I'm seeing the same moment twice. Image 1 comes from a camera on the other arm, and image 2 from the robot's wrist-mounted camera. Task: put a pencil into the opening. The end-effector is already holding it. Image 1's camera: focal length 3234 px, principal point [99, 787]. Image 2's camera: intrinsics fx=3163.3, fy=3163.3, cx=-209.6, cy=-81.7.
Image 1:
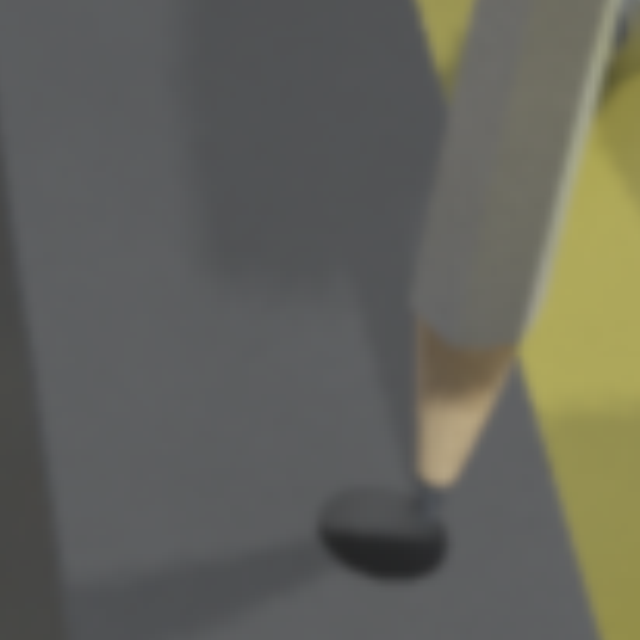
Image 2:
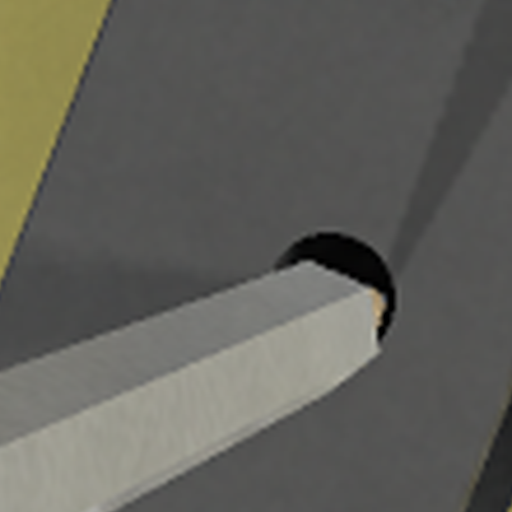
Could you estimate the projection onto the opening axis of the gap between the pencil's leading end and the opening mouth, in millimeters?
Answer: 0.2 mm

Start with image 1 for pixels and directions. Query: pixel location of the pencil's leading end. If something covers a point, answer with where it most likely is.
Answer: [425, 520]

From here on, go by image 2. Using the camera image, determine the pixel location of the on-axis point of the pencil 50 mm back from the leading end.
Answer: [151, 402]

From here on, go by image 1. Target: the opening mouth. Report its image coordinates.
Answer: [382, 533]

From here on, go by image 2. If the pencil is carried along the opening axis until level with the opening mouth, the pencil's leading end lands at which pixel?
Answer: [379, 298]

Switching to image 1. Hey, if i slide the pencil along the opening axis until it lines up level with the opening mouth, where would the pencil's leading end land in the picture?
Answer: [424, 522]

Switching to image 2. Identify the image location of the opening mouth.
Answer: [331, 296]

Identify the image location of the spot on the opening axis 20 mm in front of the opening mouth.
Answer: [285, 334]

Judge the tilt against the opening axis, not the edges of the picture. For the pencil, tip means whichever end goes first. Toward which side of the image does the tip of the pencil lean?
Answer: Right

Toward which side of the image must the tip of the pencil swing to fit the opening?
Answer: Left

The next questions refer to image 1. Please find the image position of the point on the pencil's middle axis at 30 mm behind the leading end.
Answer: [523, 100]

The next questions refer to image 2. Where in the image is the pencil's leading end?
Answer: [378, 298]

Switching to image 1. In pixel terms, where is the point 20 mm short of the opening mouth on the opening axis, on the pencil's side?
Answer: [473, 259]

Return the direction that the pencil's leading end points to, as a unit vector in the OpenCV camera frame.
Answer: [-0.08, 0.62, 0.78]

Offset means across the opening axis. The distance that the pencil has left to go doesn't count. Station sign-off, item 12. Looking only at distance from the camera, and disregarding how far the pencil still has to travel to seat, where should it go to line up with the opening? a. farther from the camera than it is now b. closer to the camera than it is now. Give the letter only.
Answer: b

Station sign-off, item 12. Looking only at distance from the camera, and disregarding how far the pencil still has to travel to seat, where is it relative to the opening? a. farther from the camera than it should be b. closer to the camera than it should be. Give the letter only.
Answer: a
